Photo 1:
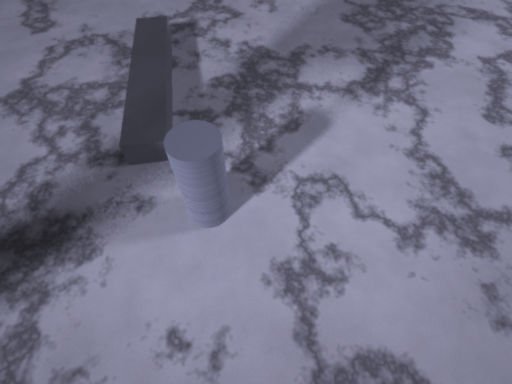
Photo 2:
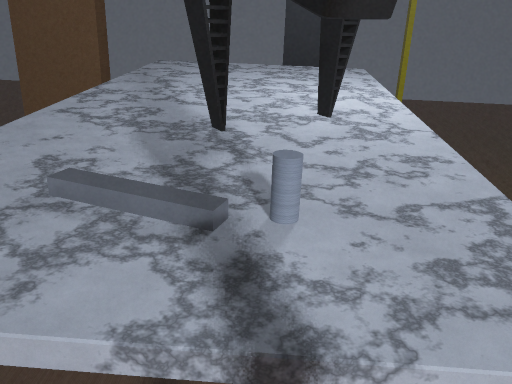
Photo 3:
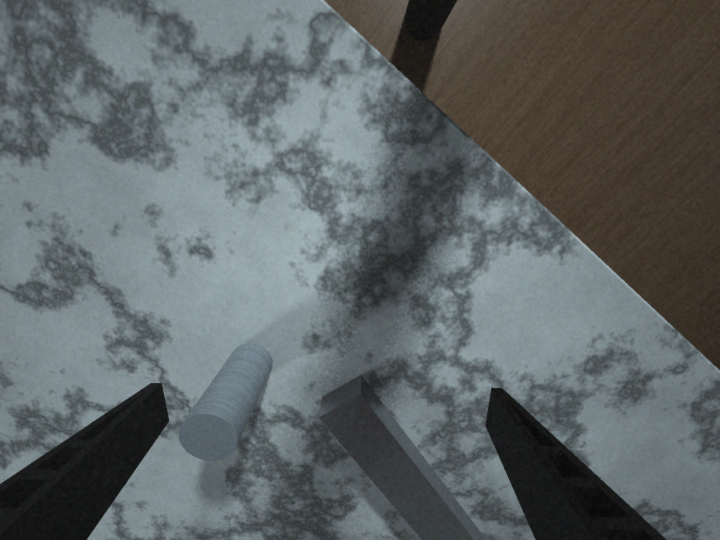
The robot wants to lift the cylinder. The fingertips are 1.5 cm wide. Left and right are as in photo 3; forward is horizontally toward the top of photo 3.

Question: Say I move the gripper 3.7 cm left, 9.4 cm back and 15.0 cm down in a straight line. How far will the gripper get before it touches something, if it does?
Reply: About 9.2 cm
